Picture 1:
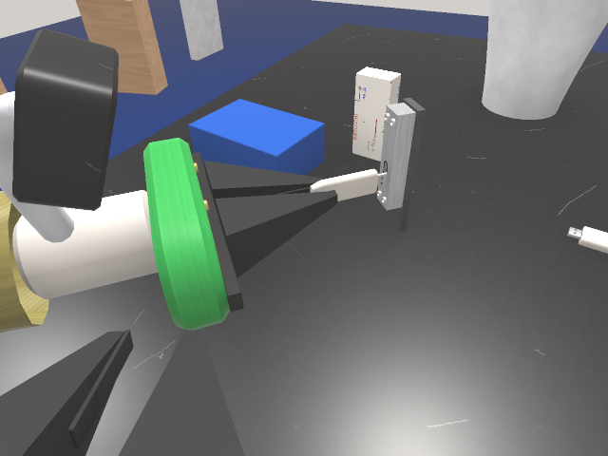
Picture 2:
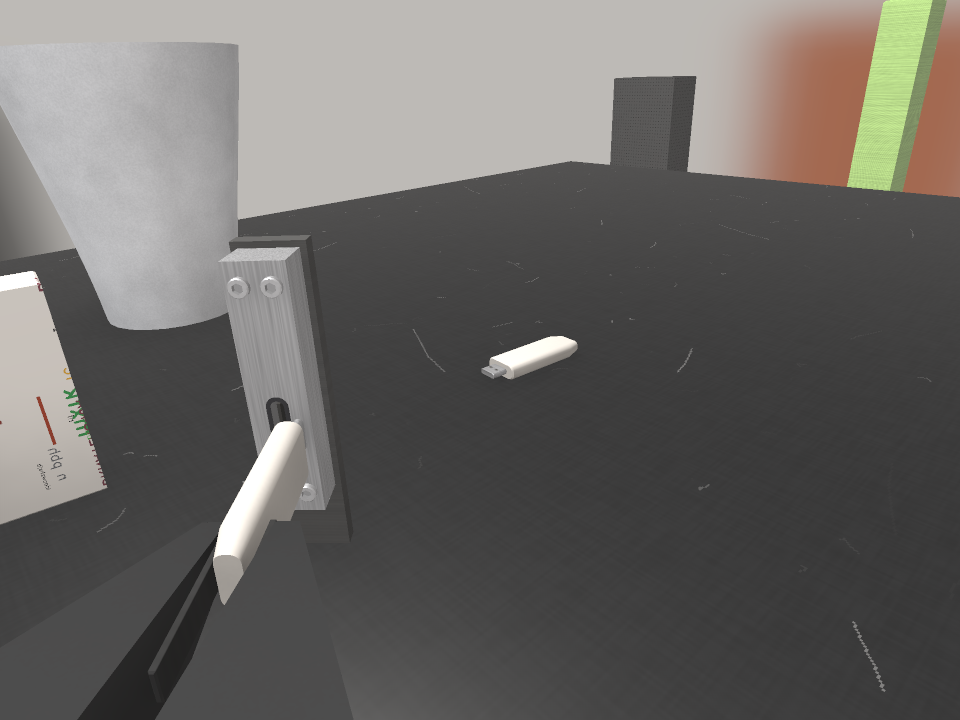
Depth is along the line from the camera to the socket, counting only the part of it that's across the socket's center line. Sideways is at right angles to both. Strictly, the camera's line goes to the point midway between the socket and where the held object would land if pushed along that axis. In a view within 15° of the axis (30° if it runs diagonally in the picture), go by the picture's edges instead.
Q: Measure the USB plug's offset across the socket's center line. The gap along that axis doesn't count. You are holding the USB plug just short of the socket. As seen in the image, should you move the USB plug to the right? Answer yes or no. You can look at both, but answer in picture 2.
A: No

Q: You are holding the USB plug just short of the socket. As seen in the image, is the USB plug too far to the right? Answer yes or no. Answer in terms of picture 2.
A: Yes

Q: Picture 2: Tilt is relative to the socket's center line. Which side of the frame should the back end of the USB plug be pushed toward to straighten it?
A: Left

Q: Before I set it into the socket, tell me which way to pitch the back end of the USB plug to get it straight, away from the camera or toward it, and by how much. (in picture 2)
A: Away from the camera by 2°
